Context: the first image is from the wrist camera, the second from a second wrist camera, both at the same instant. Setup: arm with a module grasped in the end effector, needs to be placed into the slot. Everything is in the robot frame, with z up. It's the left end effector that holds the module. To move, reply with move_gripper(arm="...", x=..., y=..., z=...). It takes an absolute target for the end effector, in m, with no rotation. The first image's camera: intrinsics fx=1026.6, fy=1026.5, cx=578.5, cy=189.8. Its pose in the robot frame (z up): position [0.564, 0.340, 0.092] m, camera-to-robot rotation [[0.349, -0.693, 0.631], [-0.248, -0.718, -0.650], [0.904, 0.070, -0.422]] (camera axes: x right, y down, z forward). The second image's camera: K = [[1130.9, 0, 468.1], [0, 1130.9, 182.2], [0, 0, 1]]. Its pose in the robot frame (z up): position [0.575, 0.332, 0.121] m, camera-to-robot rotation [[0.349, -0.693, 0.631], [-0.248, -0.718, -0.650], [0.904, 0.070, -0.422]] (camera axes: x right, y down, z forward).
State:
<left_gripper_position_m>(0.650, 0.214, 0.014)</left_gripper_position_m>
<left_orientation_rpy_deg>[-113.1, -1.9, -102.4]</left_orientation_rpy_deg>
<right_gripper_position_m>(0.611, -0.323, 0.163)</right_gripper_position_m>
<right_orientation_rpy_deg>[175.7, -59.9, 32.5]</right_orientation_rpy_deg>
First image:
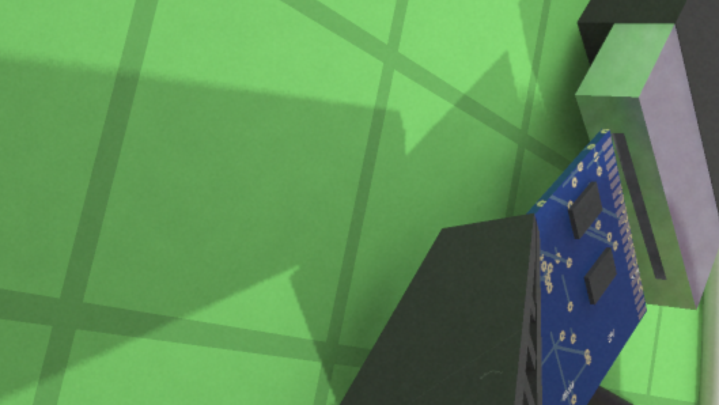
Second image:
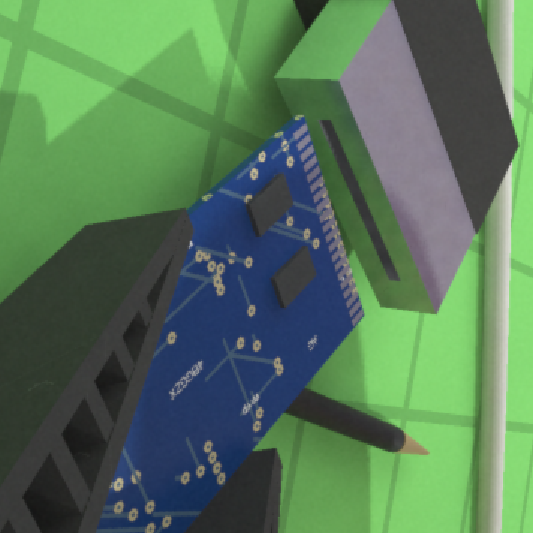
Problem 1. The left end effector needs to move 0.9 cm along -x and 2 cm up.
move_gripper(arm="left", x=0.641, y=0.214, z=0.034)
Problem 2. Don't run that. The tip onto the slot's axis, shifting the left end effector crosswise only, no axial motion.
move_gripper(arm="left", x=0.650, y=0.205, z=0.011)
